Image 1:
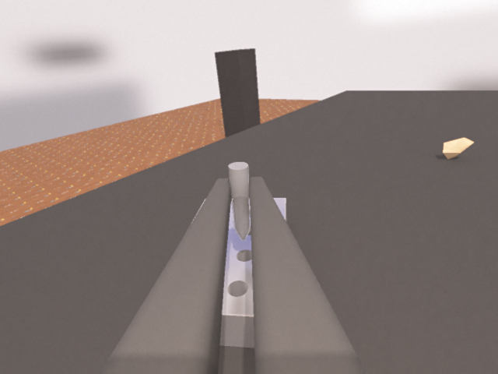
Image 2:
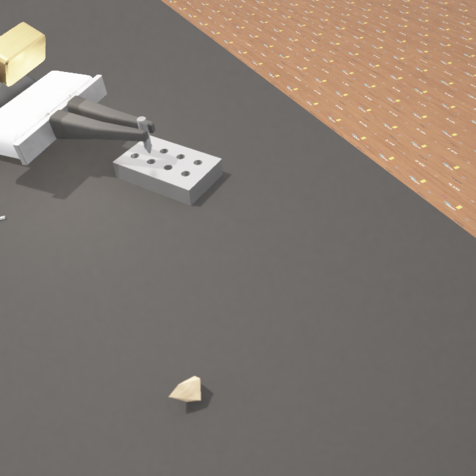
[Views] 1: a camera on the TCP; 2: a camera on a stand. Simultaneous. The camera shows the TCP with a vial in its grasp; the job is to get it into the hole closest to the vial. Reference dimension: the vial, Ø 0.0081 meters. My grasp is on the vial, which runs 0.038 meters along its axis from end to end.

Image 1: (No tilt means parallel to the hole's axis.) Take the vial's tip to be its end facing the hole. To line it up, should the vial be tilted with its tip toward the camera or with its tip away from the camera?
Tilt it 2° with its tip toward the camera.

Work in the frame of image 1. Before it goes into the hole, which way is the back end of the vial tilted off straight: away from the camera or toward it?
The back end is tilted 2° toward the camera.

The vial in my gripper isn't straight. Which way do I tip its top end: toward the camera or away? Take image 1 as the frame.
Away from the camera.

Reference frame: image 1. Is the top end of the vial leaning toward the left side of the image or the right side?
Right side
